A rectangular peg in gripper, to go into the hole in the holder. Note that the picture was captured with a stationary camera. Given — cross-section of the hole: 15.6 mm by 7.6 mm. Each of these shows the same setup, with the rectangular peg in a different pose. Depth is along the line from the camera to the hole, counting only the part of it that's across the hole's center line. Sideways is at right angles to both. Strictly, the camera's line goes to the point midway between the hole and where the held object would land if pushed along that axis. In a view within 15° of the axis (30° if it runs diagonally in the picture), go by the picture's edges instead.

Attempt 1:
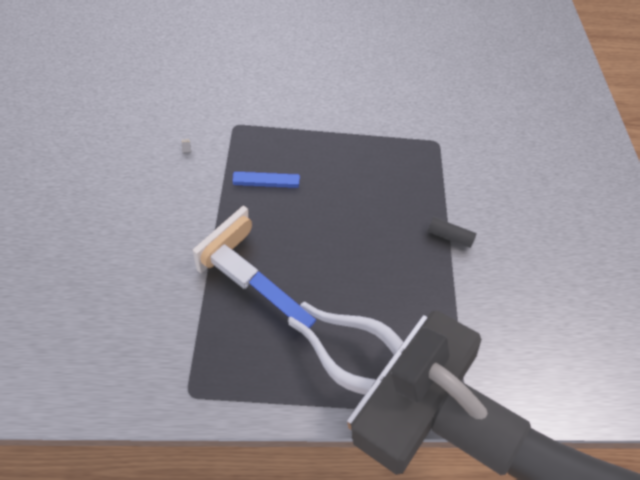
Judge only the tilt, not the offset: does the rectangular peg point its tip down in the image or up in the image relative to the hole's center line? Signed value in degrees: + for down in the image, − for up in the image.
-2
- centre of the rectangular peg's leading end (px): [254, 277]
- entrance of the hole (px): [251, 279]
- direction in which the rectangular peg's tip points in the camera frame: [-0.75, -0.58, 0.30]

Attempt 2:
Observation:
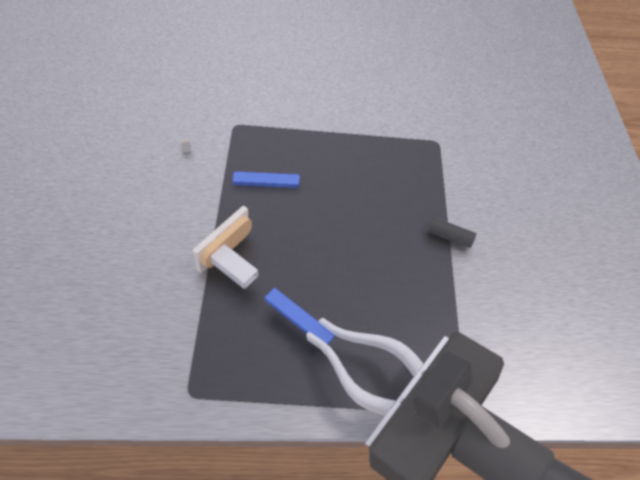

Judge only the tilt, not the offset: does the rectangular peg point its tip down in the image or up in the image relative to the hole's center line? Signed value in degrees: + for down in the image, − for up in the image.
0
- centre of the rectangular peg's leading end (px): [269, 294]
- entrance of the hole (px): [251, 279]
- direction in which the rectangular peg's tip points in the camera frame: [-0.77, -0.56, 0.29]

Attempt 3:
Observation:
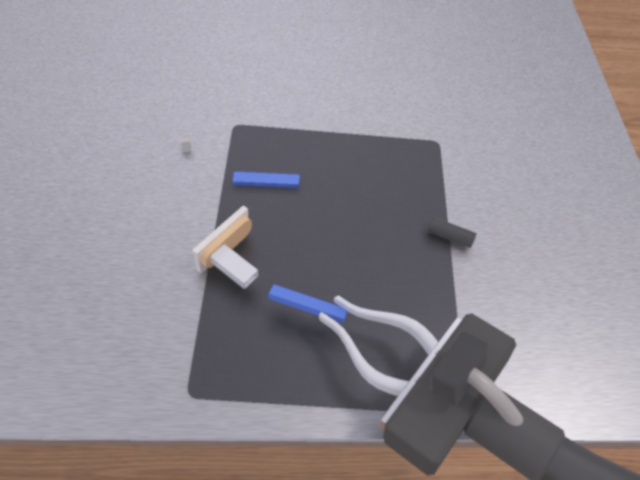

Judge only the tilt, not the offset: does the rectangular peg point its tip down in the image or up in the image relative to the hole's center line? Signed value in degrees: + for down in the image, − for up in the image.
+19
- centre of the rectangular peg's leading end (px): [270, 291]
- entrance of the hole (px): [251, 279]
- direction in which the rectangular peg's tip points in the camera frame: [-0.95, -0.31, 0.11]

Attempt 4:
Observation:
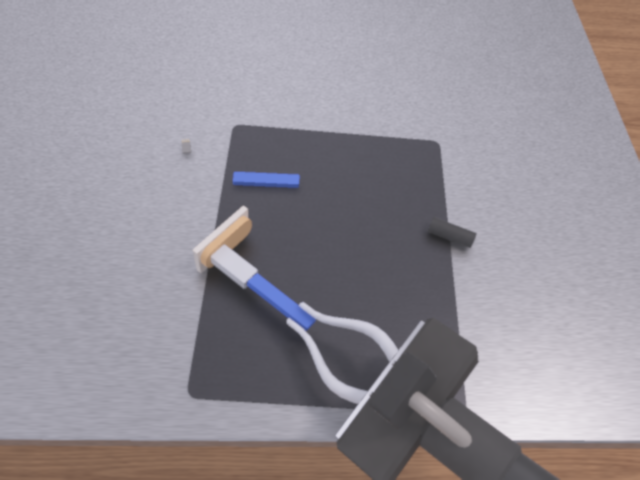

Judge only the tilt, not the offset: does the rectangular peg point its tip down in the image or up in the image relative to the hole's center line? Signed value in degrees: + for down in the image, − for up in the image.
0
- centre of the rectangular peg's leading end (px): [251, 279]
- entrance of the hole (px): [251, 279]
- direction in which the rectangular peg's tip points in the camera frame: [-0.77, -0.56, 0.30]

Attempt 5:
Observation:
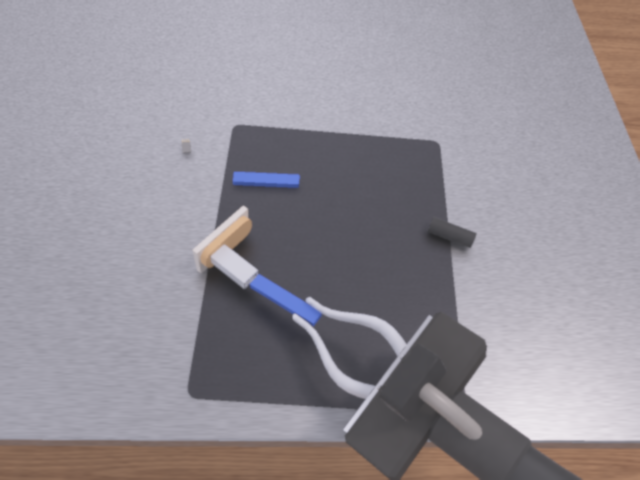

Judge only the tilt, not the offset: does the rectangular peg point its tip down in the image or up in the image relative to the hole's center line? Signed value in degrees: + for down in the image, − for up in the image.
+6
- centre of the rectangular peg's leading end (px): [254, 280]
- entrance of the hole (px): [251, 279]
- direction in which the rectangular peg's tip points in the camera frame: [-0.82, -0.46, 0.33]

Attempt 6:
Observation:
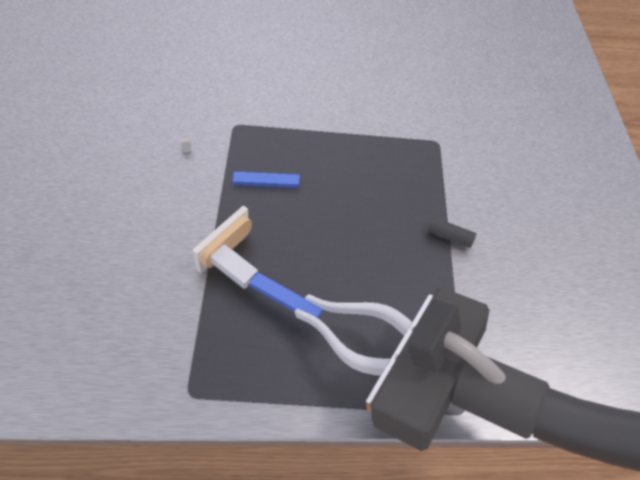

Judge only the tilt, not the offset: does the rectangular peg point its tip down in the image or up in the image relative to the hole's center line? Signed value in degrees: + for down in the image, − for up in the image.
+8
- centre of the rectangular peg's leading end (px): [253, 279]
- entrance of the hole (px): [251, 279]
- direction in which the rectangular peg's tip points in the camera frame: [-0.85, -0.44, 0.28]

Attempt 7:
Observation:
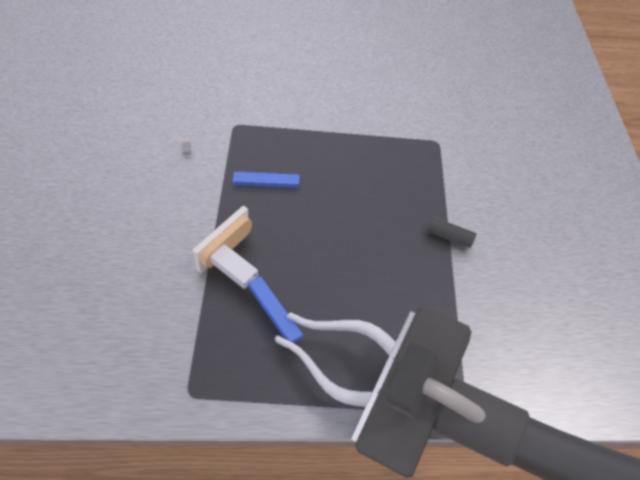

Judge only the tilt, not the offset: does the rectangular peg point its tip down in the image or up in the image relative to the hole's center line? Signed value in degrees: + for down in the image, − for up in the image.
-14
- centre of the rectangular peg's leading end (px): [254, 280]
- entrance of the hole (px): [251, 279]
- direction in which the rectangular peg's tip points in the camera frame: [-0.57, -0.70, 0.43]

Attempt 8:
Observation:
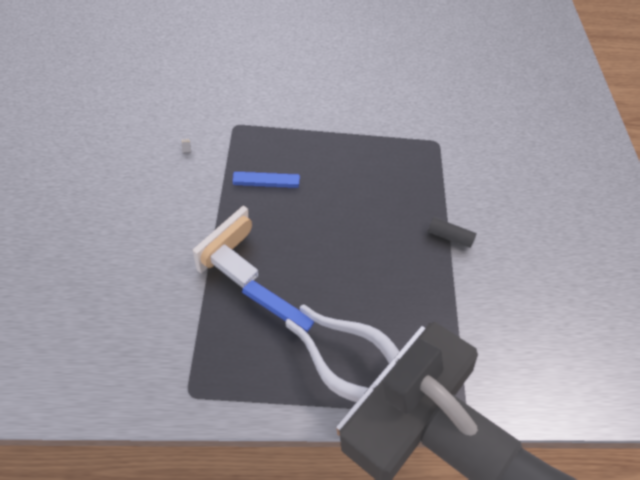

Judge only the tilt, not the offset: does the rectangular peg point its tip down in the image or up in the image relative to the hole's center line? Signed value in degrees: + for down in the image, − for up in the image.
+5
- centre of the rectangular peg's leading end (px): [246, 285]
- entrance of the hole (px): [251, 279]
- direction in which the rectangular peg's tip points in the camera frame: [-0.83, -0.50, 0.25]
